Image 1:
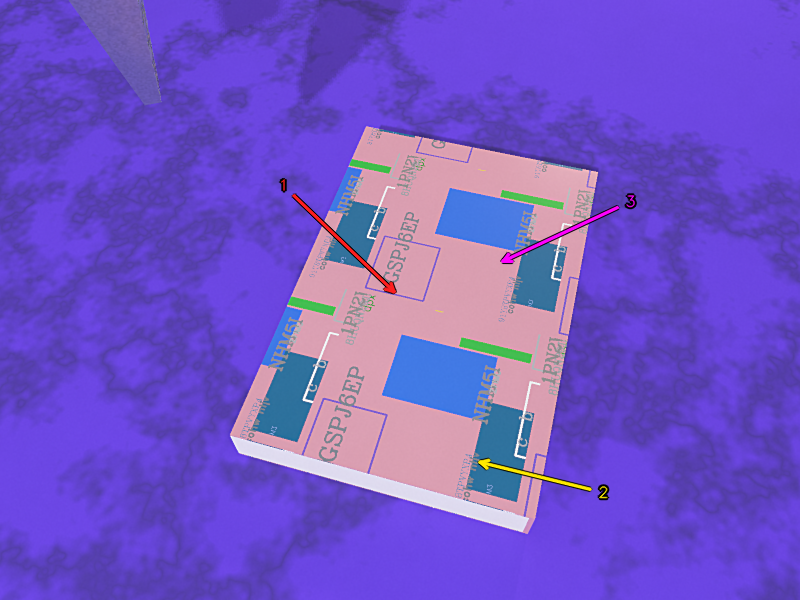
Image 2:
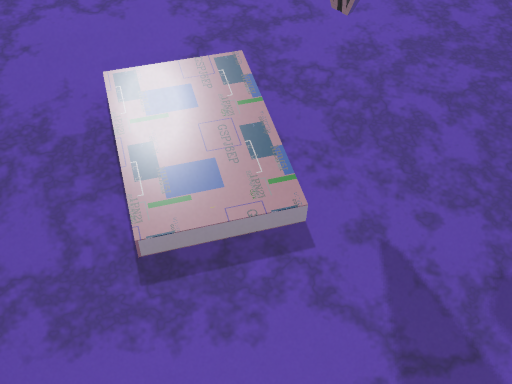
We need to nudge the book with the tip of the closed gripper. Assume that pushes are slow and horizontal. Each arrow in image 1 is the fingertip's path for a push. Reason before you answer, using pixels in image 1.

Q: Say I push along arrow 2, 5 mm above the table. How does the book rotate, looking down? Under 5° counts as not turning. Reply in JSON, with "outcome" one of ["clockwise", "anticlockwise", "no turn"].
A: Center of mass: (434, 300)
Path: (590, 489) to (480, 462)
Looking along the push, its line passes 70 mm left of the center of mass.
Pushing on the left turns it clockwise.
Answer: {"outcome": "clockwise"}
